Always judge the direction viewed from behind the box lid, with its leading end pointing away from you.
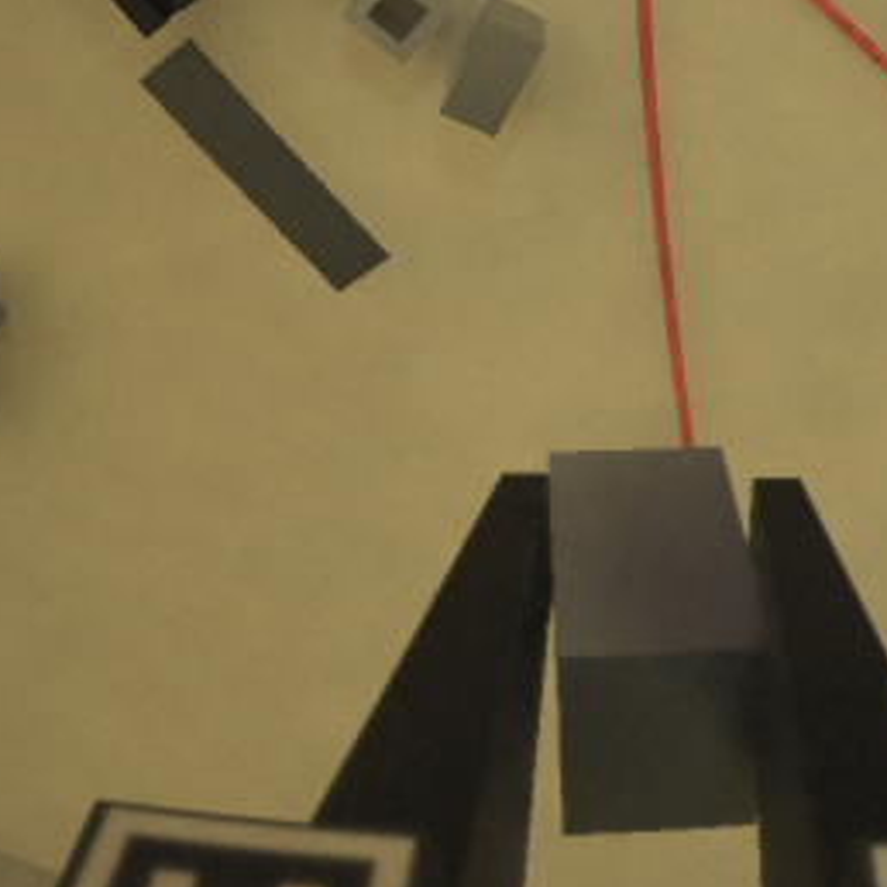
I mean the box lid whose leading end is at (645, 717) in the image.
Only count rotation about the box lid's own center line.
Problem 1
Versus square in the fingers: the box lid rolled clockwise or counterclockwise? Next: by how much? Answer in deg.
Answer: Counterclockwise, 6°
